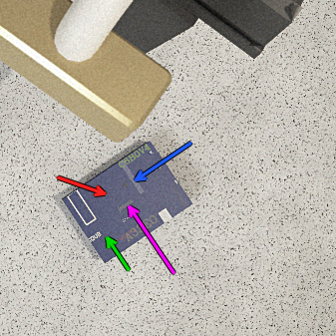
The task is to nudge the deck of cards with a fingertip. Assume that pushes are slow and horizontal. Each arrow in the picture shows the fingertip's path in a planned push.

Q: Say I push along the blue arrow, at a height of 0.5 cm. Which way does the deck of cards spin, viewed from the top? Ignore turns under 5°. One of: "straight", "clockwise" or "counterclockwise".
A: counterclockwise
